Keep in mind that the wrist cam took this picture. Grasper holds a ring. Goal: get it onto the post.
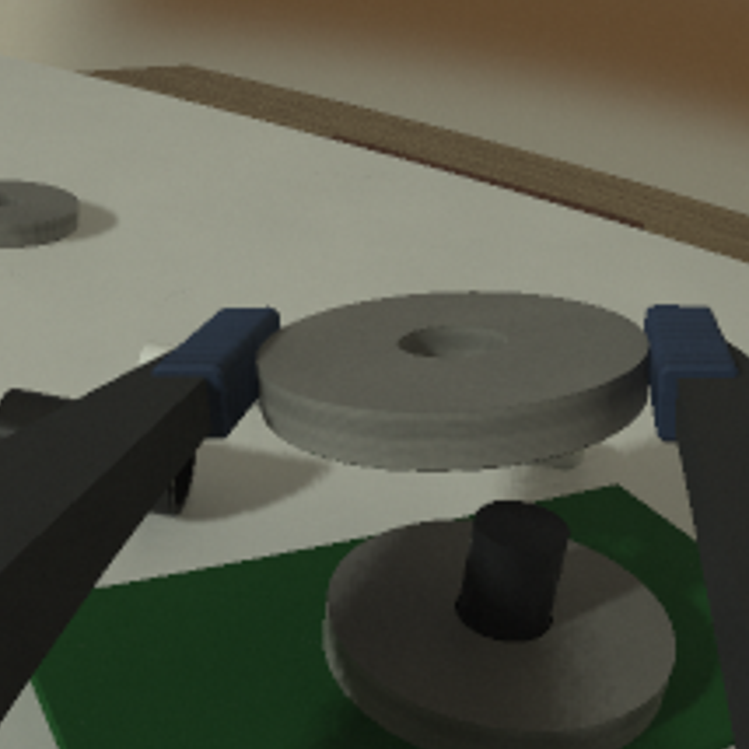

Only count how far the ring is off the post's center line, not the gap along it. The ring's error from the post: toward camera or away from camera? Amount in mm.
Away from camera, 2 mm.

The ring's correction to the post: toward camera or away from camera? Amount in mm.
Toward camera, 2 mm.

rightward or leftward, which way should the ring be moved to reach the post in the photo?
rightward

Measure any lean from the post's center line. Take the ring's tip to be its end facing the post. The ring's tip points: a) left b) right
b

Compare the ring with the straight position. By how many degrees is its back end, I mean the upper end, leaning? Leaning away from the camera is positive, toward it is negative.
+3°
